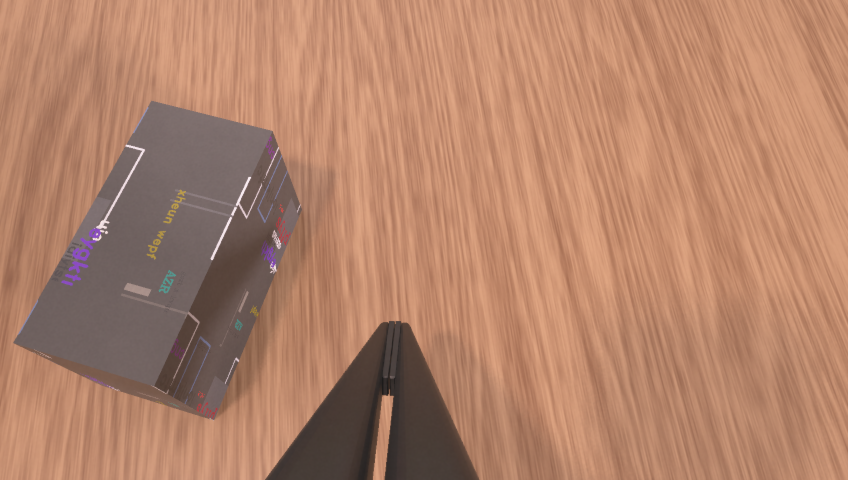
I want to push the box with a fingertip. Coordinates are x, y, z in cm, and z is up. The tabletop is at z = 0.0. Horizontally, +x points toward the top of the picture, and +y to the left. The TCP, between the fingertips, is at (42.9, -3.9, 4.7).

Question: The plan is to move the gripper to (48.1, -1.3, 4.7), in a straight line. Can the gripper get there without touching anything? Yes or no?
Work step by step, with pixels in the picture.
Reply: Path of the gripper's tip: (395, 329) to (314, 168)
Height above the table: 4.7 cm to 4.7 cm
Nothing is in the way.
Answer: Yes

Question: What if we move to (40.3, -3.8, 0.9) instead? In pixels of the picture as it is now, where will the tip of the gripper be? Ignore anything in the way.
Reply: (394, 448)

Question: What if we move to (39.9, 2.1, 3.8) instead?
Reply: (170, 448)
